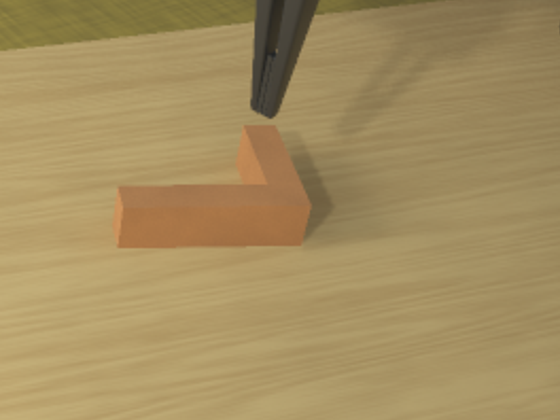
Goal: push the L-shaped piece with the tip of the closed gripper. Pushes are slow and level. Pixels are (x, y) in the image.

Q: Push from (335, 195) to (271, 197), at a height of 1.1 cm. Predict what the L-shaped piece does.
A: It slides along with almost no turn.

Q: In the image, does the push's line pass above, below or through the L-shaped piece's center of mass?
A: Through it

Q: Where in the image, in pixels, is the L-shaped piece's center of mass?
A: (231, 200)

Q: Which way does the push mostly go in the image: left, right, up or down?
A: left
